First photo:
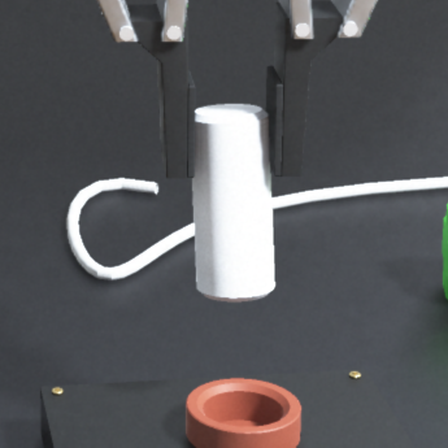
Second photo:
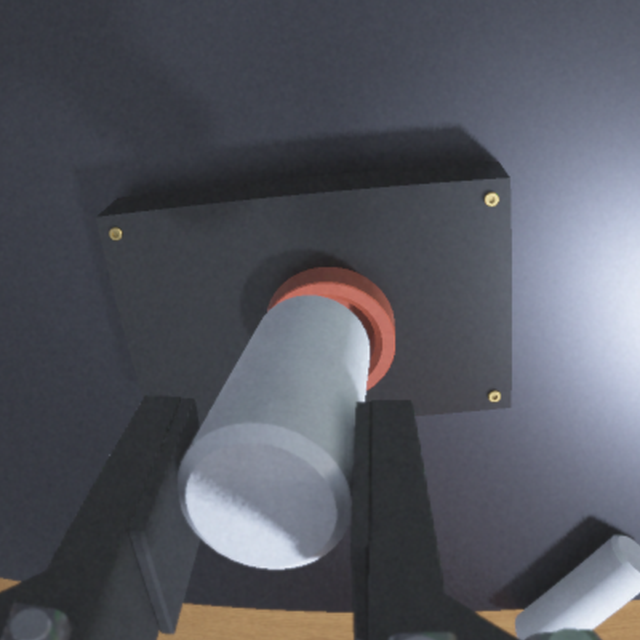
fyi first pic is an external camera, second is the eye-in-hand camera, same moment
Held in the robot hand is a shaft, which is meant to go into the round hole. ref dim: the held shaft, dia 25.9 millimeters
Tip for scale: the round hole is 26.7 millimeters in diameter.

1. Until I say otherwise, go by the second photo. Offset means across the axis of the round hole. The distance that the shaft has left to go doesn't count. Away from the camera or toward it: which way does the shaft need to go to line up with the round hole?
away
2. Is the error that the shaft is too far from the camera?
No
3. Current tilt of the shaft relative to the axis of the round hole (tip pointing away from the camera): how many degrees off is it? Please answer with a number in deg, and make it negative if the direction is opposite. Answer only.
7
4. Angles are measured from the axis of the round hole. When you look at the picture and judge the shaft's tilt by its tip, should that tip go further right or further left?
The tip should go further left.
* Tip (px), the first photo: (235, 292)
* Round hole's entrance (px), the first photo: (243, 404)
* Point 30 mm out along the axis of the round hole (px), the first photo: (244, 321)
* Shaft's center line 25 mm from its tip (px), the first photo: (232, 220)
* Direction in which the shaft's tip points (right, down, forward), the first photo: [0.06, 0.99, 0.15]
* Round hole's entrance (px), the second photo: (327, 344)
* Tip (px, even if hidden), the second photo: (312, 347)
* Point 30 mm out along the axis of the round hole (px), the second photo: (320, 404)
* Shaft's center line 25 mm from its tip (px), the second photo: (296, 395)
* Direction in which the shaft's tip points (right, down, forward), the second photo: [0.04, -0.29, 0.96]
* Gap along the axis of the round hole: 3.3 cm
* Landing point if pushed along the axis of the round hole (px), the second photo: (322, 287)
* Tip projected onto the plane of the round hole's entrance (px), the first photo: (234, 380)
